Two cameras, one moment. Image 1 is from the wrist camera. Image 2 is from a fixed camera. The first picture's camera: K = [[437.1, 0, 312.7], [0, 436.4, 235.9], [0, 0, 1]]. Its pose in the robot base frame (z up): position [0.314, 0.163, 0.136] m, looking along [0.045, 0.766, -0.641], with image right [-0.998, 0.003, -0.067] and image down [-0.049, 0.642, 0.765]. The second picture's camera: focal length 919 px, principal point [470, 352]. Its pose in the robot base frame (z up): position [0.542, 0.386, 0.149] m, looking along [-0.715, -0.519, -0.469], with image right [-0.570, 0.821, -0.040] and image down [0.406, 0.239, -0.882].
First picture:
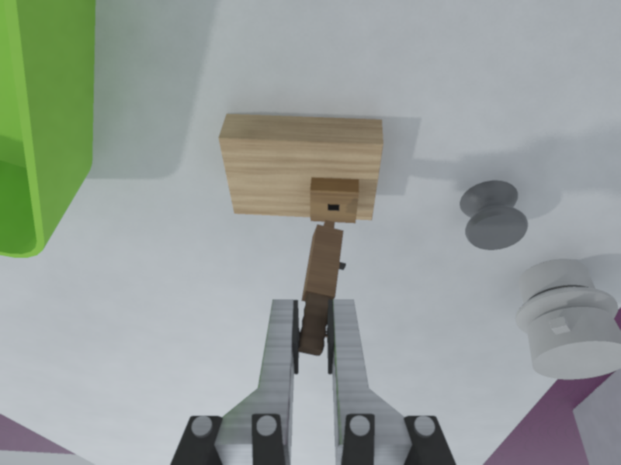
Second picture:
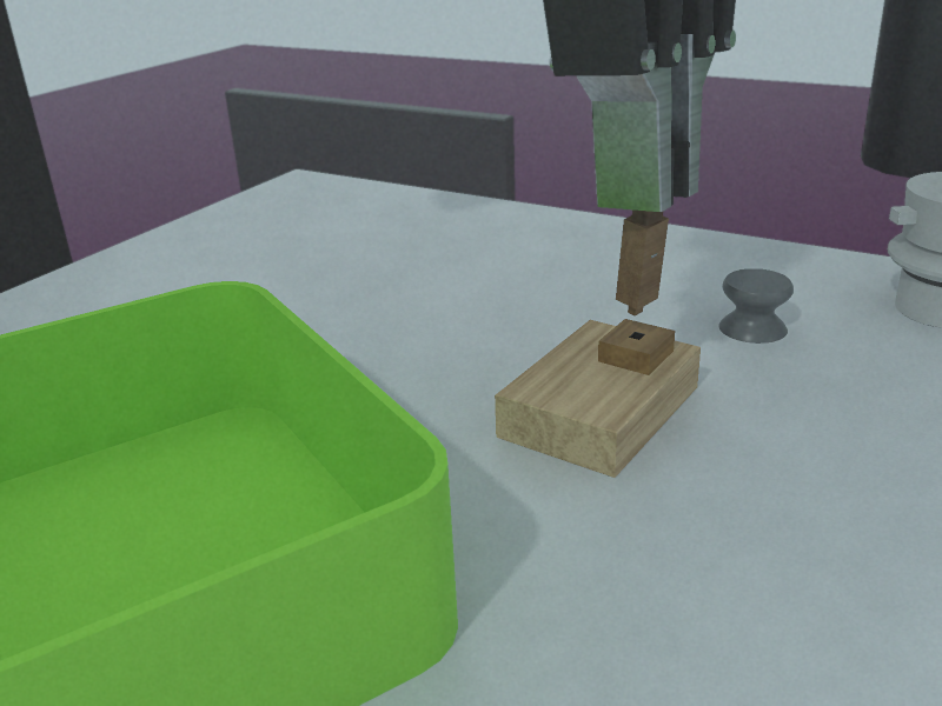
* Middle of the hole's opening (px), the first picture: [333, 207]
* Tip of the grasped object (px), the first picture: [329, 222]
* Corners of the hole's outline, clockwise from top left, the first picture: [328, 204], [339, 204], [339, 210], [328, 210]
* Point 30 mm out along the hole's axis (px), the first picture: [330, 273]
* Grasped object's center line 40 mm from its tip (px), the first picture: [313, 326]
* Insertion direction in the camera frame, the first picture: [0.07, -0.76, 0.64]
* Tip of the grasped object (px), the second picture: [635, 312]
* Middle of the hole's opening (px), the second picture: [637, 335]
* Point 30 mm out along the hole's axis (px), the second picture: [641, 242]
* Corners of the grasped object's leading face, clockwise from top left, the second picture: [627, 312], [635, 308], [642, 311], [634, 316]
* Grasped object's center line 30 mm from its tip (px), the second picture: [646, 220]
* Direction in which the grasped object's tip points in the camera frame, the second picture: [0.00, 0.82, 0.57]
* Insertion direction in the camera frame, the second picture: [0.04, 0.88, 0.47]
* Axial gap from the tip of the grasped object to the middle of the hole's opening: 8.2 mm
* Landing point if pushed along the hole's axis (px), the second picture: [633, 337]
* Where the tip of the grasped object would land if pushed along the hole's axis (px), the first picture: [330, 206]
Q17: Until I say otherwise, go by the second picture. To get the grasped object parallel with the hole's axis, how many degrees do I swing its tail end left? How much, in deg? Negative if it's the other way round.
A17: 3
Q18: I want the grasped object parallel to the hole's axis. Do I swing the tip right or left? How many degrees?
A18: Right, 3 degrees
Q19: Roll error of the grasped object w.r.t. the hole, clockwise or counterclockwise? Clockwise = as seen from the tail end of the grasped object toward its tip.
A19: Clockwise
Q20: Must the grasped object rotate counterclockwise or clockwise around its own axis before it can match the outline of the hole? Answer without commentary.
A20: Counterclockwise
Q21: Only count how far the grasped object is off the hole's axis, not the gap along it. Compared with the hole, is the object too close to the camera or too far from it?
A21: Too close
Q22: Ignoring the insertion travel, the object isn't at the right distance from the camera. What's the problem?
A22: It's too close to the camera.
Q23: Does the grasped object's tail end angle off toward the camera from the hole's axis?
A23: Yes
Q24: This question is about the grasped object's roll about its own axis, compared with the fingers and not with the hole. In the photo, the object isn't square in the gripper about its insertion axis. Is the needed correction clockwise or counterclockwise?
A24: Counterclockwise
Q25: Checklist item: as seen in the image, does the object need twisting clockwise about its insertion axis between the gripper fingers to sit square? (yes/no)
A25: No
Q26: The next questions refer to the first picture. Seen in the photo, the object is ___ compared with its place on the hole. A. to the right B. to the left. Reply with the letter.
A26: B
